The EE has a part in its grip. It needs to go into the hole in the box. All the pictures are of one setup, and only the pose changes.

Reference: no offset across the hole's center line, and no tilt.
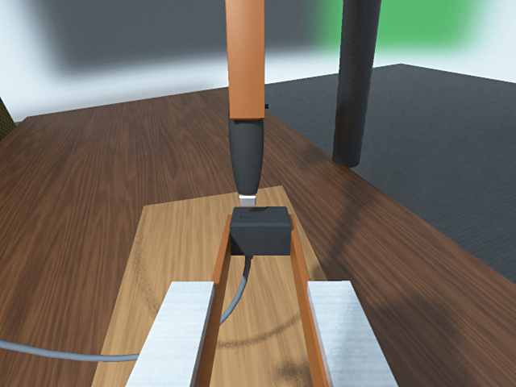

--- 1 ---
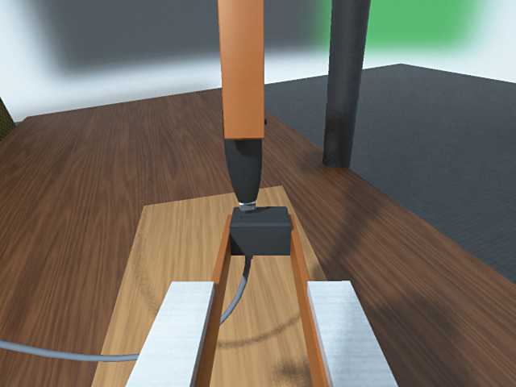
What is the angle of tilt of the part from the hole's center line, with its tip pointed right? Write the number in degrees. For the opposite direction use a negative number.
2

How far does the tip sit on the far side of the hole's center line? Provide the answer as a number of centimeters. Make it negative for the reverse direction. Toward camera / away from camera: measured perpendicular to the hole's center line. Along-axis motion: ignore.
0.2

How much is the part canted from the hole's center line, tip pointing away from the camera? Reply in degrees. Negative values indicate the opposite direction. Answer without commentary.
20

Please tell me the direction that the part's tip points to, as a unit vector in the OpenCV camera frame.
[0.03, 0.76, 0.65]

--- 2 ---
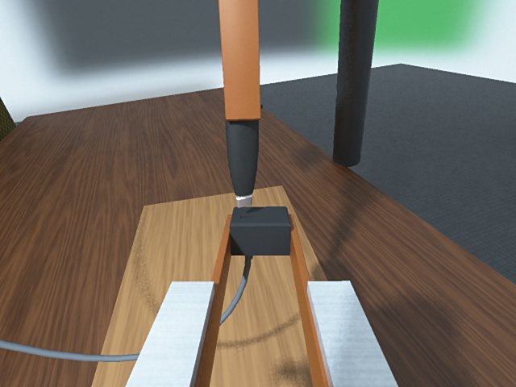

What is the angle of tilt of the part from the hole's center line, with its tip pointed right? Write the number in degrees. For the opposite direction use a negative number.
0

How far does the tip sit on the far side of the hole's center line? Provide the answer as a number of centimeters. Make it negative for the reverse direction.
0.0

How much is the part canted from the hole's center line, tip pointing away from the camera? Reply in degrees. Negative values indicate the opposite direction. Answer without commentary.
0

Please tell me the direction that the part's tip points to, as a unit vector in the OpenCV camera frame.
[0.01, 0.94, 0.35]

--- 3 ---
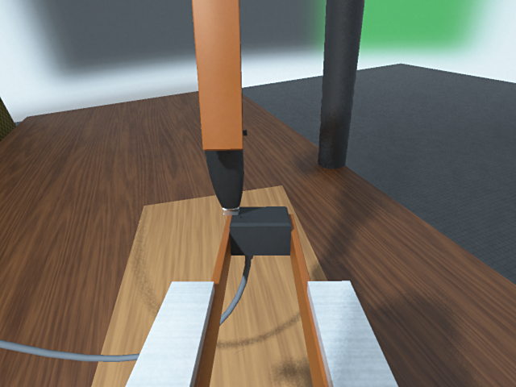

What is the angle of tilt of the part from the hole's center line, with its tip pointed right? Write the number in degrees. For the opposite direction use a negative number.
2

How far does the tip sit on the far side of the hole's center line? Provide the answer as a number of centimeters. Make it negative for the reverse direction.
0.3

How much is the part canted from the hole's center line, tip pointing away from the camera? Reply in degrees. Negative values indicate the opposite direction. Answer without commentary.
23

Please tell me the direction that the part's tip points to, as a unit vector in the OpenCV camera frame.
[0.02, 0.73, 0.68]

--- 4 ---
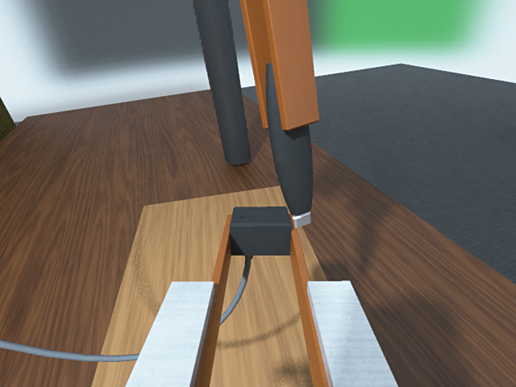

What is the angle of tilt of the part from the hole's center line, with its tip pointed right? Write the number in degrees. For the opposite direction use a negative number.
10

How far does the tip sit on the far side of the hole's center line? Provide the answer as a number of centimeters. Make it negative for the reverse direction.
-1.8

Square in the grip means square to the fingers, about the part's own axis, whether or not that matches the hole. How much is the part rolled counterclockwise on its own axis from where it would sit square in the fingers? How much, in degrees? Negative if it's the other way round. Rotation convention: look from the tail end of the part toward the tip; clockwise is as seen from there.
-11

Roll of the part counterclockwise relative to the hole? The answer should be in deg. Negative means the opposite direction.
20

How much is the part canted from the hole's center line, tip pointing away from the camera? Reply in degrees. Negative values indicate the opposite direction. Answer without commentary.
3

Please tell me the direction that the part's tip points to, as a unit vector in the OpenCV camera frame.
[0.19, 0.91, 0.38]

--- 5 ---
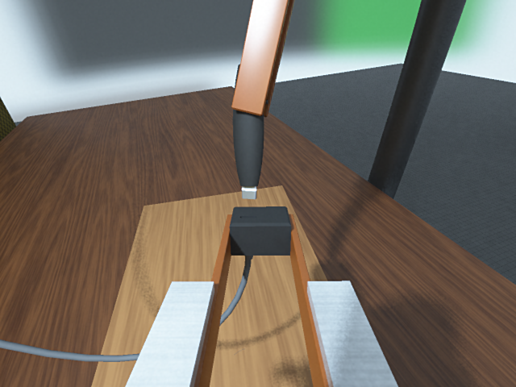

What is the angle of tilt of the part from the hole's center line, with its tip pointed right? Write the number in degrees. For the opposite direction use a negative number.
0

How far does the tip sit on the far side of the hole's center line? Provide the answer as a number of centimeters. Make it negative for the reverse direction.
0.5

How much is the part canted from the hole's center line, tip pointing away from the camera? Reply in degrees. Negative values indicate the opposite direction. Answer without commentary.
-10

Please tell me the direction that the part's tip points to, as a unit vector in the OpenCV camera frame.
[0.01, 0.98, 0.17]

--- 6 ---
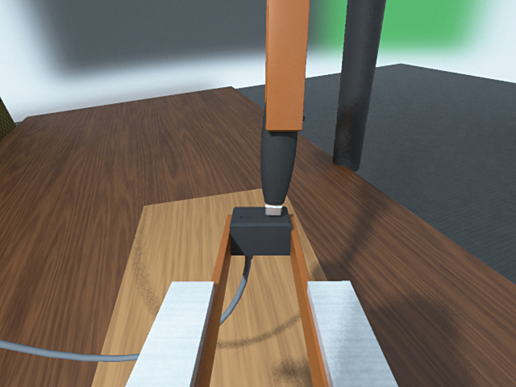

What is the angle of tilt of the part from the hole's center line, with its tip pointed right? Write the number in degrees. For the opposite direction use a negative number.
-3

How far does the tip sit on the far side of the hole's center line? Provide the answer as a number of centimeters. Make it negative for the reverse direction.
-0.2

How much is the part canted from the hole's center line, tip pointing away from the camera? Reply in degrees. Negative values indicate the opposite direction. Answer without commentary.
5

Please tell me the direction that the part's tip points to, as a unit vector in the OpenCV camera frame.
[-0.05, 0.91, 0.42]

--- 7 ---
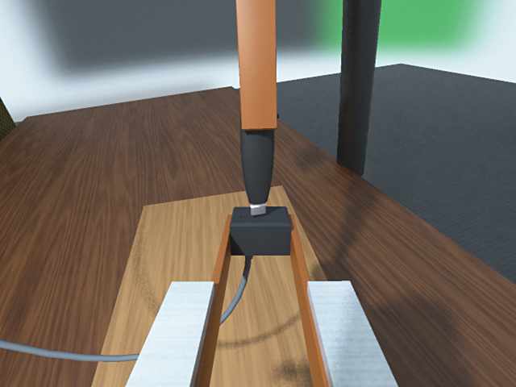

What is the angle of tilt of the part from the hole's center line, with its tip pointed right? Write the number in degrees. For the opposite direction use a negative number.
0

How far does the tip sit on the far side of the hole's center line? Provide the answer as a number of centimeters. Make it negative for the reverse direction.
-0.1

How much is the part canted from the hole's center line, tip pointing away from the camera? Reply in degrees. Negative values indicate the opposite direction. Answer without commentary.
2

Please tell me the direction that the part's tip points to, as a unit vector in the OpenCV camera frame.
[0.01, 0.92, 0.38]
